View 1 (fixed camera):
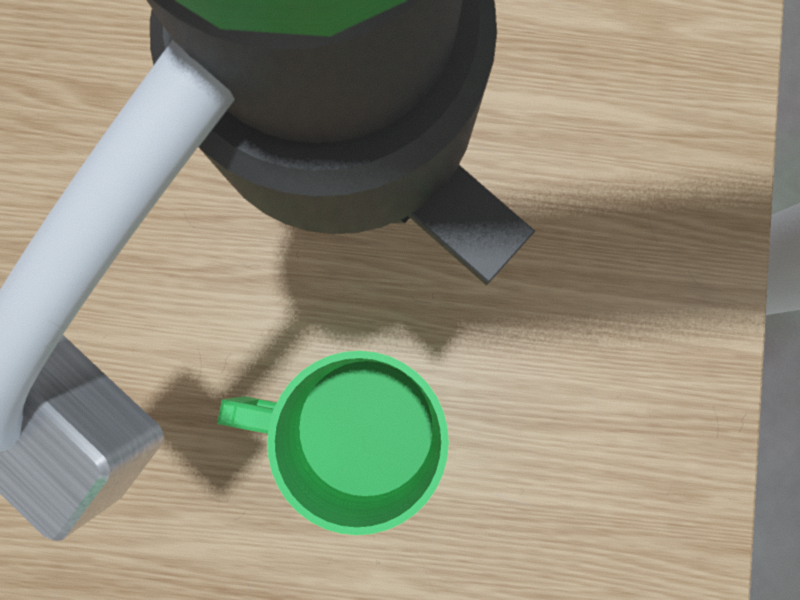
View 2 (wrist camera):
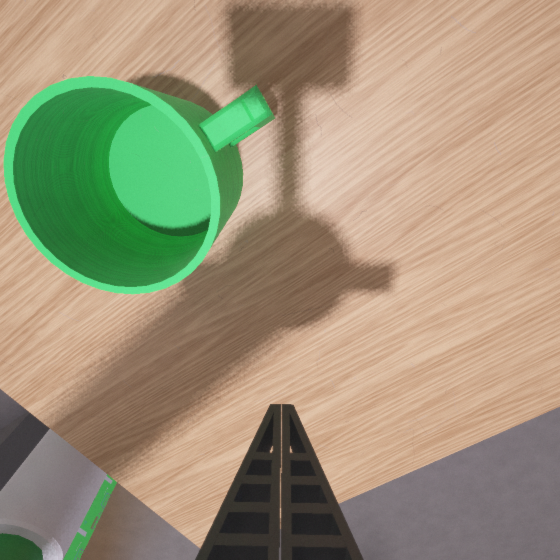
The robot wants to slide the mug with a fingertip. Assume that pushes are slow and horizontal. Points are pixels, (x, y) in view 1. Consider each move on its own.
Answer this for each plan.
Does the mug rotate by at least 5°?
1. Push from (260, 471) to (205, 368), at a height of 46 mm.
Yes
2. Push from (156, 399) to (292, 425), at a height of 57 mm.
No
